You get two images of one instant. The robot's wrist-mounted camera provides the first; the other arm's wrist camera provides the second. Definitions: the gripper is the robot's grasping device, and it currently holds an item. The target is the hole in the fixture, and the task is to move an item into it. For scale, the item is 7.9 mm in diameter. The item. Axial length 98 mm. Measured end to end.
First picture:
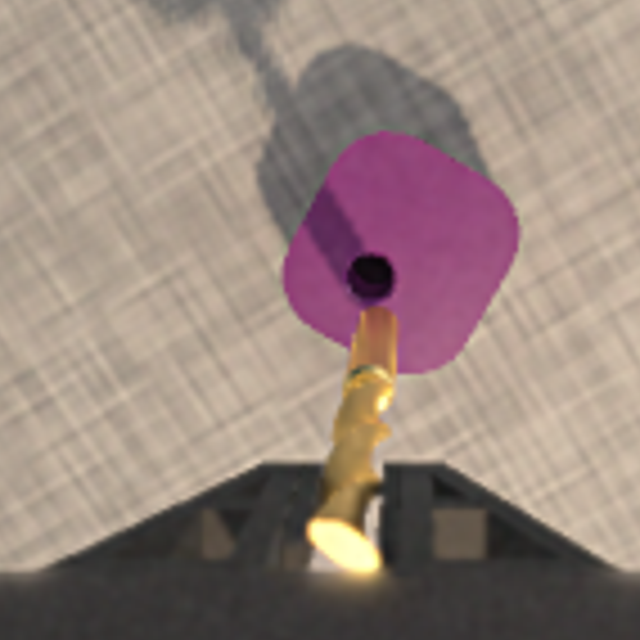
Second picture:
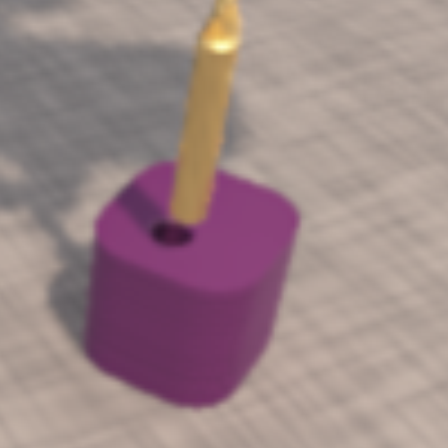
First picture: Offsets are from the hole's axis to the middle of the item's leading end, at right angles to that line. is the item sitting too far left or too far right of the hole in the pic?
too far right

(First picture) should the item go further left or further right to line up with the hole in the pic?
further left

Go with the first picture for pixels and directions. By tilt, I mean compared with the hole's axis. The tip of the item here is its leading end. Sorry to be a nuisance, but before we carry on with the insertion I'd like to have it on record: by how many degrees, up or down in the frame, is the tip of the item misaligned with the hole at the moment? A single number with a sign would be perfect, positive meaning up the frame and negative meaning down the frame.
+3°

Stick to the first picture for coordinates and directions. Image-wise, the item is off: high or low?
Low

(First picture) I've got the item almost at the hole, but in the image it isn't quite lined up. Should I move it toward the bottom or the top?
top

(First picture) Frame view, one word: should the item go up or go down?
up
